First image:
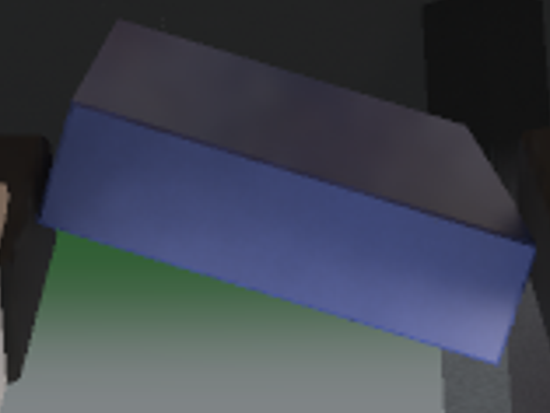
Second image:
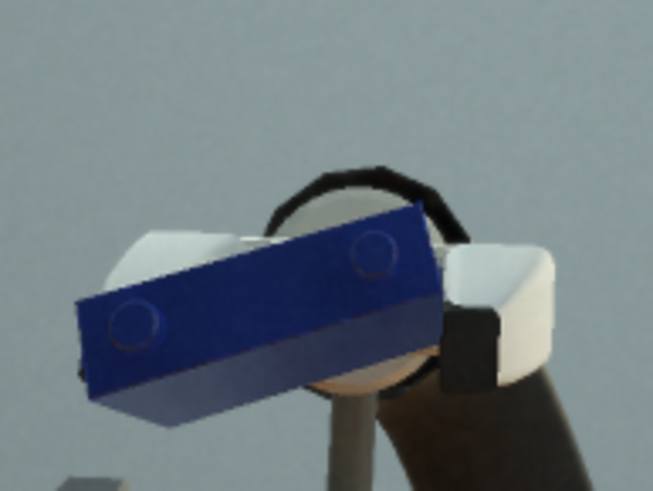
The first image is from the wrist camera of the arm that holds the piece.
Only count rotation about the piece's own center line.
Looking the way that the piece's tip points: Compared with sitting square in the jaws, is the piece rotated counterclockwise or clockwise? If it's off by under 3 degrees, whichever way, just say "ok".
Clockwise

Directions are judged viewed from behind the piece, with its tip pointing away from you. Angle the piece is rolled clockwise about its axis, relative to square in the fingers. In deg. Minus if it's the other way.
18

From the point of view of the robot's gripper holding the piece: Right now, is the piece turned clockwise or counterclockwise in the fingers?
Clockwise

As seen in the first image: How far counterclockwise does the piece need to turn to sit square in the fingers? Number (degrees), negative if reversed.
18
